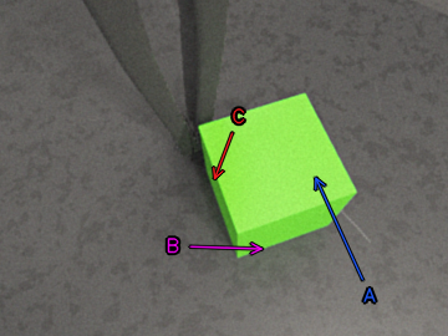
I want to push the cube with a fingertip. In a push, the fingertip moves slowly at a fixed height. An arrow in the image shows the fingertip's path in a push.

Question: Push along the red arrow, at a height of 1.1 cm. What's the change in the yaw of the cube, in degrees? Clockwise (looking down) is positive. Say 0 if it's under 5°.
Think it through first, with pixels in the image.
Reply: The push goes from [232, 132] to [214, 178].
In the image, it goes mostly down.
The center of mass is at [269, 180]. Projected to the push's height, it's at [267, 190].
The push's line passes left of the center of mass.
Pushing down, left of the center of mass, turns it counterclockwise.
Answer: -28
